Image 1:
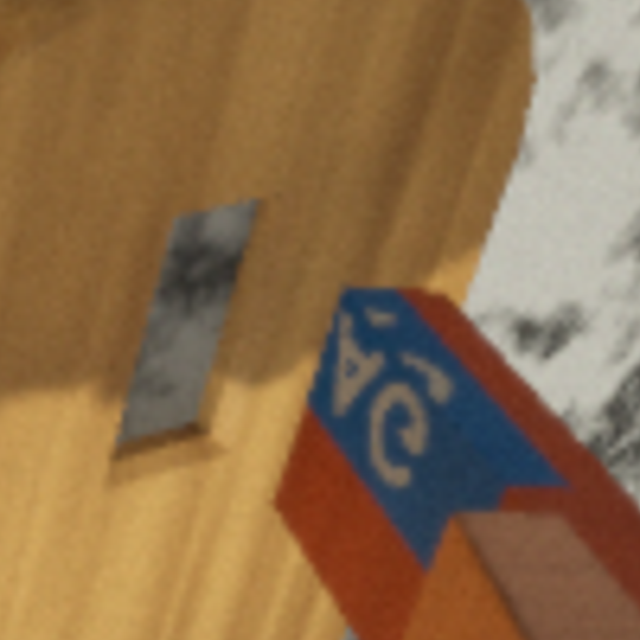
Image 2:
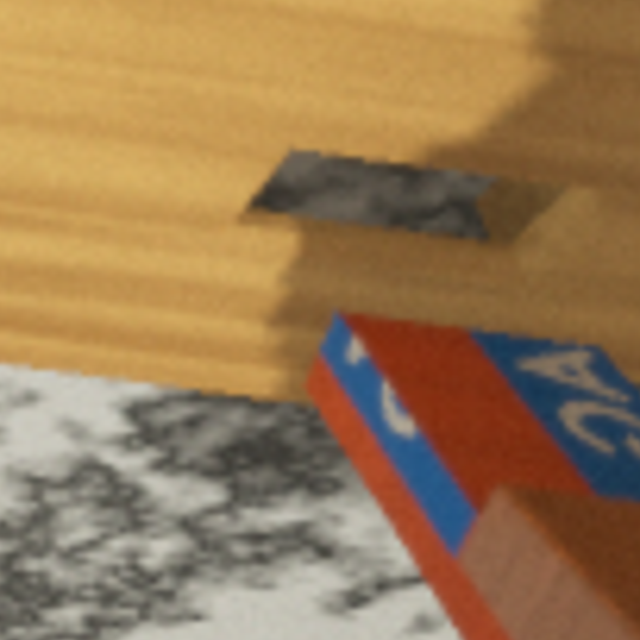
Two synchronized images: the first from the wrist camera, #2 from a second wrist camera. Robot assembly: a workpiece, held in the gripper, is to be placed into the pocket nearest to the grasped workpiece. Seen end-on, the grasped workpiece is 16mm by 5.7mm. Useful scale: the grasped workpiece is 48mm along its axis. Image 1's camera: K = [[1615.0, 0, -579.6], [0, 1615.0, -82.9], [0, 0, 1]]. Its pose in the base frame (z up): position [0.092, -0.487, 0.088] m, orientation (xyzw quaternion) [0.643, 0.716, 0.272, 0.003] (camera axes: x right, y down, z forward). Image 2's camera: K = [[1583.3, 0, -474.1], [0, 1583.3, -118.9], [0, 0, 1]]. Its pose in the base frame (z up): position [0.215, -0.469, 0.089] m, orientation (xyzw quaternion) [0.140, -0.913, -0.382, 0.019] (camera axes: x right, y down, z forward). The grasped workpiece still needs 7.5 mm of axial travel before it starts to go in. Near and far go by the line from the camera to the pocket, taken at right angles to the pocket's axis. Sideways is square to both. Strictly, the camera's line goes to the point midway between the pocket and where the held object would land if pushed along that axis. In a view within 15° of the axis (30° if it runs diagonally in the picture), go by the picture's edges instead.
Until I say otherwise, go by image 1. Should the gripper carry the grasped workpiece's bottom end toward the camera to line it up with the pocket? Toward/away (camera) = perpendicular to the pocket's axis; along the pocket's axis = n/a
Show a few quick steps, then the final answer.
Image 1: tip at (350, 394), pocket at (204, 341)
Image 2: tip at (445, 360), pocket at (415, 220)
Let g be the gap along the axis, d the offset away from image 1's camera, and s the offset downward in image 1
s ≈ -2.9 mm
In image 1 it looks 7.4 mm out along the axis: 0.86 g + 0.51 d + 0.01 s = 7.4
In image 2 it looks -1.2 mm across the axis (right is positive): -0.98 d - 0.22 s = -1.2
Solving: g = 7.5 mm, d = 1.9 mm
Answer: yes
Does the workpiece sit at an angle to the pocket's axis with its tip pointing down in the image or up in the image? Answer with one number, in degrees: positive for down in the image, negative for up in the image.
-13
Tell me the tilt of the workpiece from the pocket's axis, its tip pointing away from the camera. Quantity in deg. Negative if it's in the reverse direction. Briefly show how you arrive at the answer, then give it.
If it were straight, the workpiece would be seen about 63° from end-on
It's seen about 47° from end-on
Its rear end leans 63 - 47 = 16° toward the camera, so its tip points away from the camera
Answer: 16
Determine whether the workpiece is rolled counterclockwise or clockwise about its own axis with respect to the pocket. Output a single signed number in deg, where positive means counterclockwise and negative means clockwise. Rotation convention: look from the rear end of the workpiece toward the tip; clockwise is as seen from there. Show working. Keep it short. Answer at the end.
Across its tip, its midline runs from (311, 392) to (388, 396)
Matched to the pocket, that would run from (311, 393) to (389, 396)
So it's rolled about 0°
Answer: 0
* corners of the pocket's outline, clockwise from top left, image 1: (184, 227), (294, 202), (221, 445), (118, 474)
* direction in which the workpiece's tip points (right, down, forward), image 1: [0.02, -0.40, 0.92]
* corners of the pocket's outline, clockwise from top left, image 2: (298, 160), (604, 201), (523, 275), (236, 237)
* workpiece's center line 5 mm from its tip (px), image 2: (490, 419)
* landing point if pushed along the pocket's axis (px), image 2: (405, 250)
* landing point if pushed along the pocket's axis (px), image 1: (249, 316)
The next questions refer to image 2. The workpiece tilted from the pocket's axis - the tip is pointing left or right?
left
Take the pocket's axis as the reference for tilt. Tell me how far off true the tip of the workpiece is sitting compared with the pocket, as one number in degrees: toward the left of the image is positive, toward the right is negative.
13°
